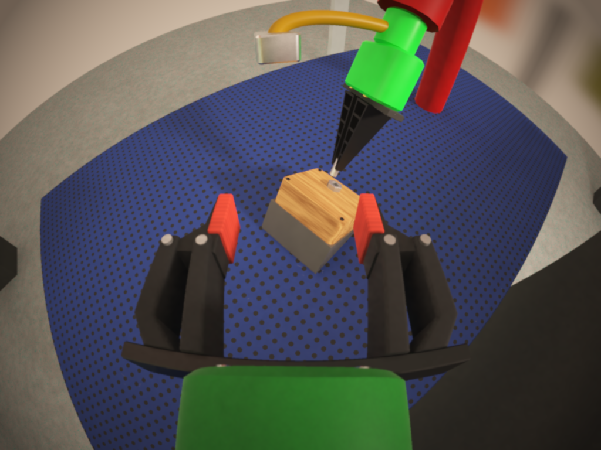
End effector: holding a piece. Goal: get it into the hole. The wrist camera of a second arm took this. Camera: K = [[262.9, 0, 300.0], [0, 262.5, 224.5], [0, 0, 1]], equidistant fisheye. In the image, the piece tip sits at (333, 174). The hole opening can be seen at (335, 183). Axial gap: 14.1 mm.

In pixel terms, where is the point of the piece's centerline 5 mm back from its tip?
(334, 171)

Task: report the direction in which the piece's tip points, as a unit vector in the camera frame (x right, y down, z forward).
[-0.34, 0.74, 0.58]

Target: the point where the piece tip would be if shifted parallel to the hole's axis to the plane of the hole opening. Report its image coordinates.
(328, 184)

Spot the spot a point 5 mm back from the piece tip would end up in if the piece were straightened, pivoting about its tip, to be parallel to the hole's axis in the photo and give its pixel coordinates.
(334, 171)

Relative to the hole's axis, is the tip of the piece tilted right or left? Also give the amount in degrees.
Unclear from this view: probably between 16 degrees left and 20 degrees right. A closer look or another angle would help.

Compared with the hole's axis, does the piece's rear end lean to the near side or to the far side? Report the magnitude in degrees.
Unclear from this view: somewhere between 12 degrees to the near side and 24 degrees to the far side. A closer look or another angle would help.

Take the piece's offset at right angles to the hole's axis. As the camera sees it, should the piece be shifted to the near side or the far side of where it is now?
the far side

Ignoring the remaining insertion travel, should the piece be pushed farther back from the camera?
Yes.
